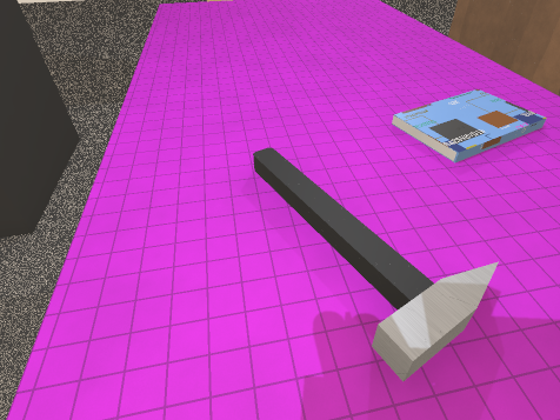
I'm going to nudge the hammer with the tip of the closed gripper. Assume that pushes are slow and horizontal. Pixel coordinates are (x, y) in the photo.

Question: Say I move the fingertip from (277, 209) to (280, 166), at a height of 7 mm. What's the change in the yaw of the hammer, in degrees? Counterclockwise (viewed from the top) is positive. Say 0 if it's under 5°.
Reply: -10
